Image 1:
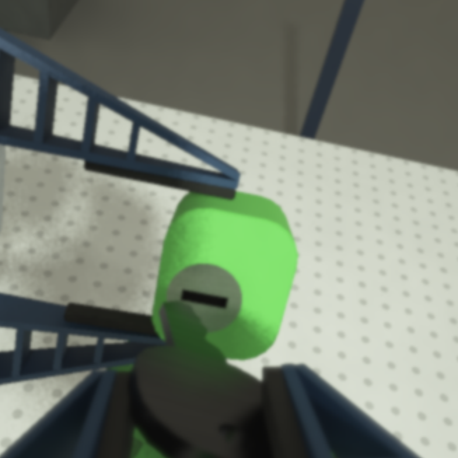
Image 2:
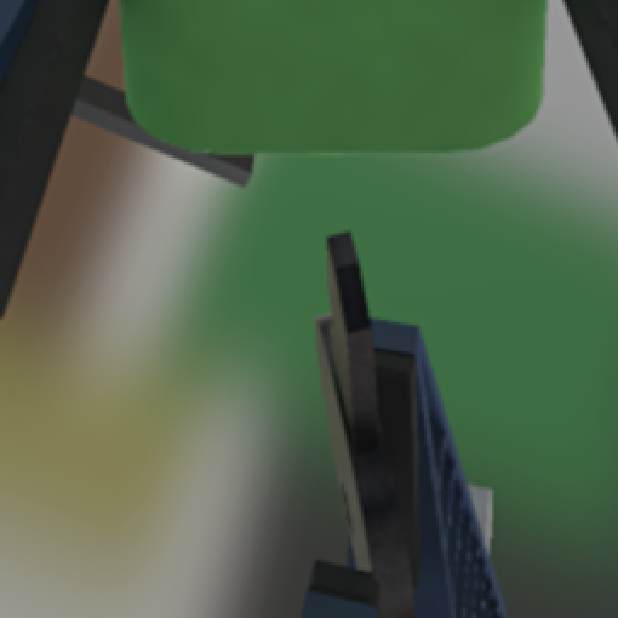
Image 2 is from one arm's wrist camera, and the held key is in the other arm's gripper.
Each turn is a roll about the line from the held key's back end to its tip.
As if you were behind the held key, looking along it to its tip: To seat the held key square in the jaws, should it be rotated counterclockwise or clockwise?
counterclockwise
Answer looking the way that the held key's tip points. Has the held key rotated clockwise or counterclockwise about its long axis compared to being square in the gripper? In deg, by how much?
clockwise, 26°
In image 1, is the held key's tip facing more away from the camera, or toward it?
away
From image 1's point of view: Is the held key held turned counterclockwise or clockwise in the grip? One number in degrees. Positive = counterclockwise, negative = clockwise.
-26
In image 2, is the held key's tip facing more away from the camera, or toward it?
toward
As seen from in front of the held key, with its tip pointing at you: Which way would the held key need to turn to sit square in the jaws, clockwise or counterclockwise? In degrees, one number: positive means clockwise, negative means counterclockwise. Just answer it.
+26
